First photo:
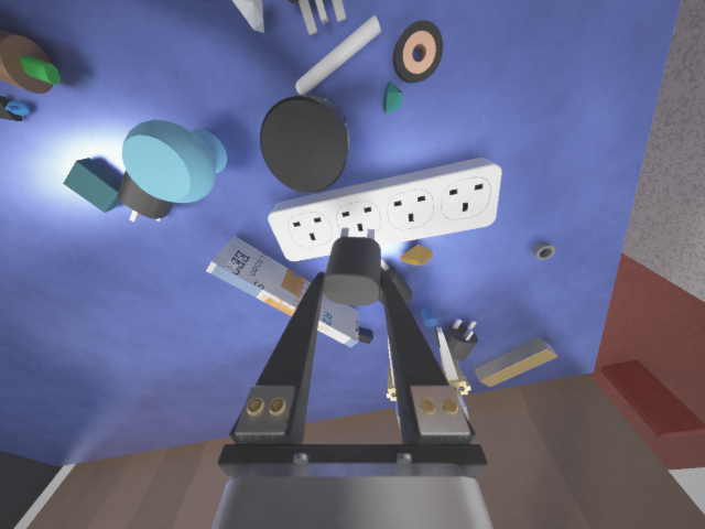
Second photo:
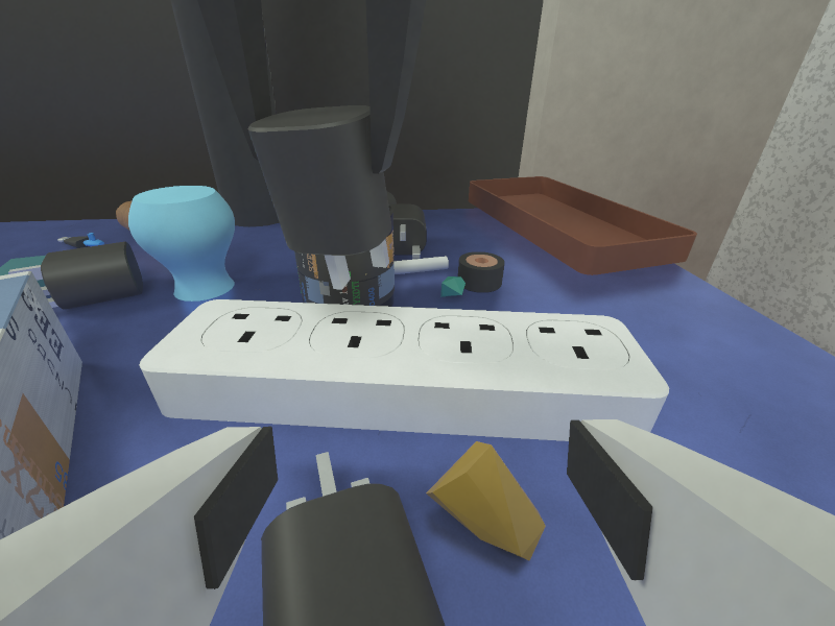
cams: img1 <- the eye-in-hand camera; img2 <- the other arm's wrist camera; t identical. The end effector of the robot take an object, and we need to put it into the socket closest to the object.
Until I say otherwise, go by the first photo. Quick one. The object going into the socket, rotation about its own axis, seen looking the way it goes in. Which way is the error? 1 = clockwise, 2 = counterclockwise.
1

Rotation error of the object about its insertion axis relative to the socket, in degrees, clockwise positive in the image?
+13

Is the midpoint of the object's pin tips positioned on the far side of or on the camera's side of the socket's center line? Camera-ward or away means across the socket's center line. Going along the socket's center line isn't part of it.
Far side

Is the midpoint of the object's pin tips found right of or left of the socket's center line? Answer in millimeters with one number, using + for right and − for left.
0

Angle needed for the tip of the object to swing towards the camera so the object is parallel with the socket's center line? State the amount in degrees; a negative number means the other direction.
-7

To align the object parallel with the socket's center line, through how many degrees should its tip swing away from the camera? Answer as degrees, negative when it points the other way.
+7
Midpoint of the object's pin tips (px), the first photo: (358, 238)
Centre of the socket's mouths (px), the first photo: (358, 220)
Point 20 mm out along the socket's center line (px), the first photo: (358, 230)
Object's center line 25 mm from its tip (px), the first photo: (355, 257)
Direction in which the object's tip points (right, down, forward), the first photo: [0.10, -0.68, 0.73]
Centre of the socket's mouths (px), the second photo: (358, 332)
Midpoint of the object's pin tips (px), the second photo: (349, 275)
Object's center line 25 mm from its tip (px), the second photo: (336, 220)
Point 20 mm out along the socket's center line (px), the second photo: (354, 295)
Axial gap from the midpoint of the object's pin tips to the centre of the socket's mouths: 31 mm
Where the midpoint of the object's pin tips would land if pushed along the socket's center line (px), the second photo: (355, 335)
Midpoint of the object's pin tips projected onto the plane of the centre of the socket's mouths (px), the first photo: (358, 223)

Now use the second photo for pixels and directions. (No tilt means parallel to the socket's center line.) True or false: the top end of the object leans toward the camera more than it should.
True
